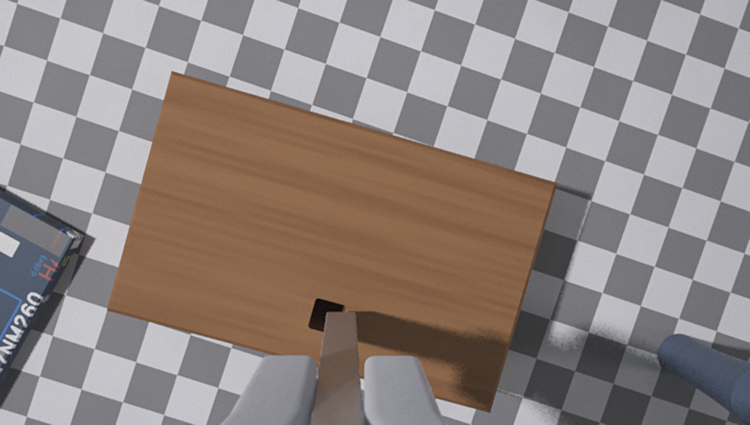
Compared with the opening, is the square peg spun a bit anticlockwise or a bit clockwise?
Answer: anticlockwise
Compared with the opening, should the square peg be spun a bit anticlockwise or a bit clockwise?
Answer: clockwise
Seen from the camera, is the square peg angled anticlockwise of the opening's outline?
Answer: Yes
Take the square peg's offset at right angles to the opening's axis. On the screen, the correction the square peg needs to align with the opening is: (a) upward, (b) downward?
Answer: (a) upward
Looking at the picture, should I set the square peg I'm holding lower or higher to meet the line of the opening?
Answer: higher
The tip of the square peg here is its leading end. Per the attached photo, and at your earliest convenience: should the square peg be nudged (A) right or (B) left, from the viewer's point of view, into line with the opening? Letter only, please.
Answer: B
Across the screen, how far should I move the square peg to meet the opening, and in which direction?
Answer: 3.9 mm to the left
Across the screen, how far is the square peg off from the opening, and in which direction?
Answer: 3.9 mm to the right
